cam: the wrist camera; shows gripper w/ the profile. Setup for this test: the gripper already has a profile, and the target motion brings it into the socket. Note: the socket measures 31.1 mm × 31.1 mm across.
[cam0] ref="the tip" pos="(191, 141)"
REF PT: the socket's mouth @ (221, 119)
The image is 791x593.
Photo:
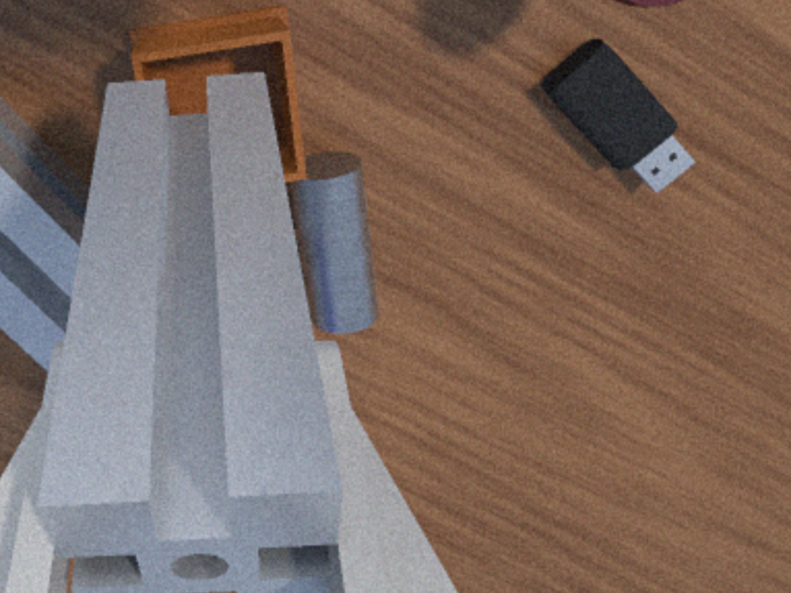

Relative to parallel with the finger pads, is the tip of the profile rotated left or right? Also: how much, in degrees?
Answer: left, 1 degree
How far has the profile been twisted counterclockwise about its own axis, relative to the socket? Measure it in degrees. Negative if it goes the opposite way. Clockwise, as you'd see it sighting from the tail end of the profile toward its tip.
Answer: -5
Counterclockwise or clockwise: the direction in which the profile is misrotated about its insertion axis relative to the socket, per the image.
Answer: clockwise
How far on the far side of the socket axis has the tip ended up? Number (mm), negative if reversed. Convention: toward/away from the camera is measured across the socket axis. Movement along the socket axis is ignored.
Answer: 0
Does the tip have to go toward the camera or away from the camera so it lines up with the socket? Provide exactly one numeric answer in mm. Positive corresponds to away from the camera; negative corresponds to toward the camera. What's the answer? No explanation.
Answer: 0
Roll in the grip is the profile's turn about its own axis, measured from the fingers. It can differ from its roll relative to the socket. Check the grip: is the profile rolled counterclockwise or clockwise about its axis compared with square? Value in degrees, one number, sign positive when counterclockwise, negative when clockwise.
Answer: 4
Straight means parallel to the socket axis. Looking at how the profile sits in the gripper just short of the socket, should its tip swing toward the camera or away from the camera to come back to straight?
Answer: Its tip should swing 17° away from the camera.
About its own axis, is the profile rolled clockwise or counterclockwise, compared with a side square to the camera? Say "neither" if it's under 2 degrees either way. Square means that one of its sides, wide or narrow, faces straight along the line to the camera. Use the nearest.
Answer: counterclockwise
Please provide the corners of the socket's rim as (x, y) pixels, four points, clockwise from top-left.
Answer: (141, 62), (282, 40), (297, 172), (165, 192)
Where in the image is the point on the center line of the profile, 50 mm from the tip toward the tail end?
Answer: (195, 340)
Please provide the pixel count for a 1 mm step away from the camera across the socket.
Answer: 4.3
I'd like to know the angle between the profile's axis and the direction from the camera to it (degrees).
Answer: 36 degrees
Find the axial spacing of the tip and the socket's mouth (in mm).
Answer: 16 mm
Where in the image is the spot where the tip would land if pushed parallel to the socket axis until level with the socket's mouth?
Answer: (192, 119)
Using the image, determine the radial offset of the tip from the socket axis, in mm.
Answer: 7 mm
